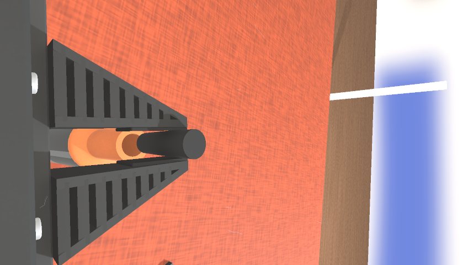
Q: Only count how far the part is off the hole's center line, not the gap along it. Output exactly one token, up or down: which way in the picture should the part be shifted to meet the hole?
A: down
